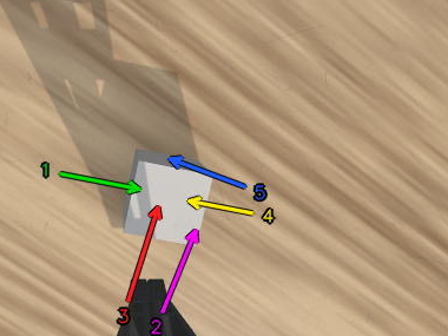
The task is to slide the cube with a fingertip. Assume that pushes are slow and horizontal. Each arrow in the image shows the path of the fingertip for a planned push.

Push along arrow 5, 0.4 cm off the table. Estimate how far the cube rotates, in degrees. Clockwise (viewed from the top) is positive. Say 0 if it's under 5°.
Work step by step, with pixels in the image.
The push goes from (244, 186) to (170, 159).
In the image, it goes mostly left.
The center of mass is at (164, 194). Projected to the push's height, it's at (161, 189).
The push's line passes above the center of mass.
Pushing left, above the center of mass, turns it counterclockwise.
Answer: -45
